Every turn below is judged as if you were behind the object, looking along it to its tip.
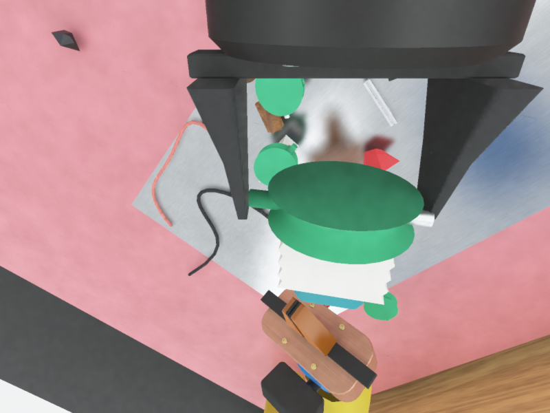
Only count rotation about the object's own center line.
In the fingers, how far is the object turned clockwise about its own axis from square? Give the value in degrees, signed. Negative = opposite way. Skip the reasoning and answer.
12

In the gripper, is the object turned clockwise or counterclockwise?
clockwise
